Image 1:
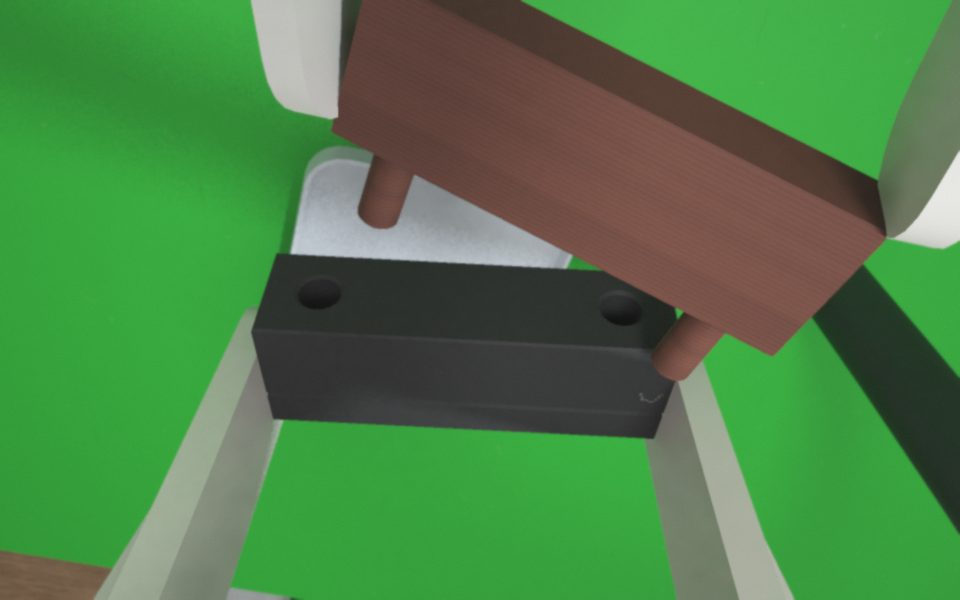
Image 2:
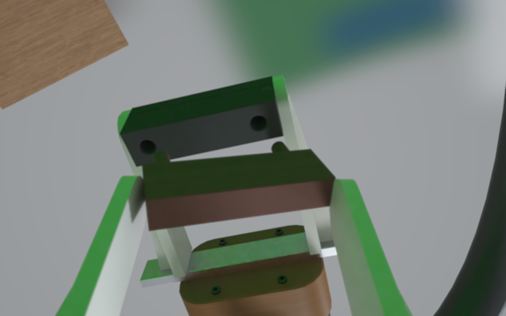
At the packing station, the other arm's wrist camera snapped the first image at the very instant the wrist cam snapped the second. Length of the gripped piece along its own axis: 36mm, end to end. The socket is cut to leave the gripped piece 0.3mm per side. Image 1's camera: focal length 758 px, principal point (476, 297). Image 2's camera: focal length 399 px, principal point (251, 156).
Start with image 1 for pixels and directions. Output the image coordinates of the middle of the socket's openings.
(470, 299)
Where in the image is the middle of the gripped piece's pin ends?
(521, 291)
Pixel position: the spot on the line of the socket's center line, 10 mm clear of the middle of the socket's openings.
(473, 253)
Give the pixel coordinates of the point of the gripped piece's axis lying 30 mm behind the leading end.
(613, 124)
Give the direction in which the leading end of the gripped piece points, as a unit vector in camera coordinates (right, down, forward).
[-0.33, 0.66, 0.67]
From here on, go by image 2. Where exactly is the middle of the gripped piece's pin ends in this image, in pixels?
(221, 151)
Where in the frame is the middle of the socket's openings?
(202, 135)
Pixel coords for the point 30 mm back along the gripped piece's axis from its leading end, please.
(241, 193)
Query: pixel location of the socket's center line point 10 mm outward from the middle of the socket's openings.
(199, 148)
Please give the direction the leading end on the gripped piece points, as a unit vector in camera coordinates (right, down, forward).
[-0.29, -0.48, 0.83]
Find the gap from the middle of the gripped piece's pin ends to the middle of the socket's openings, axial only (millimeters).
7.5 mm
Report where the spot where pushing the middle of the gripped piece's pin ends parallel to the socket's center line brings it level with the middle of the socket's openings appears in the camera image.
(222, 141)
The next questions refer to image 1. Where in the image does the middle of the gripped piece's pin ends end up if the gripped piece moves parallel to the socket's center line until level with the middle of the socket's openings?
(517, 325)
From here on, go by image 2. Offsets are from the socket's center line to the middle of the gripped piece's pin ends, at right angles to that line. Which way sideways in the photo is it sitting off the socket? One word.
right
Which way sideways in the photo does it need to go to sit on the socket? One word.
left
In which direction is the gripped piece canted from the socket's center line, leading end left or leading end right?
Left
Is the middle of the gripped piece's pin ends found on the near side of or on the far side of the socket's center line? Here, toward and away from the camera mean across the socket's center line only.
Far side
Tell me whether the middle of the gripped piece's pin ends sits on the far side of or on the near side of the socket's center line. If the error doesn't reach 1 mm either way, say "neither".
Far side
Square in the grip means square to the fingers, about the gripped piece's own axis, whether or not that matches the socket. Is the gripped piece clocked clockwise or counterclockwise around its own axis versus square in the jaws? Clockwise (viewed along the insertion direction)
Clockwise
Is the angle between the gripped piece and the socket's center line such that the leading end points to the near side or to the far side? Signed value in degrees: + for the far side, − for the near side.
+7
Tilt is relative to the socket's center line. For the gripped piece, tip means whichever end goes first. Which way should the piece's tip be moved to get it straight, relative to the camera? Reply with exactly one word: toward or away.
toward
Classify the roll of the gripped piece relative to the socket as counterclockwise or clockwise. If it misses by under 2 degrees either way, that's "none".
Clockwise
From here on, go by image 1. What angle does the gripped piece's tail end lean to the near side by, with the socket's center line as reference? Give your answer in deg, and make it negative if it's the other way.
-1
